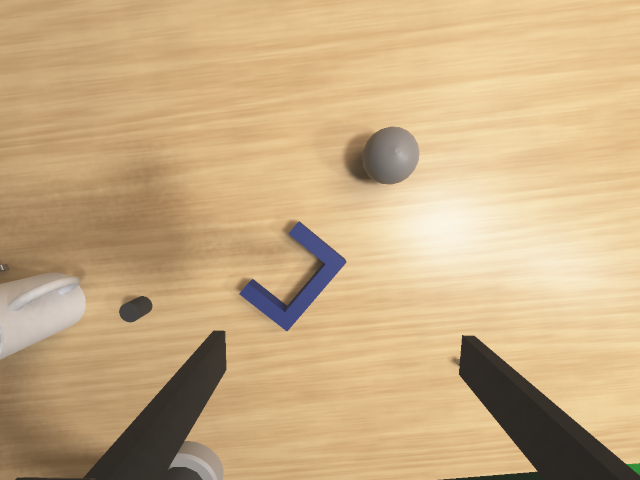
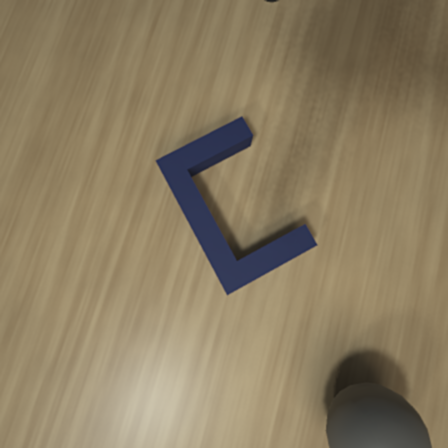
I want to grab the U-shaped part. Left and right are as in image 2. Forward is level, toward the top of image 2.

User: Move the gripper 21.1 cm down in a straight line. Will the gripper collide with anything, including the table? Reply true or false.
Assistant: true
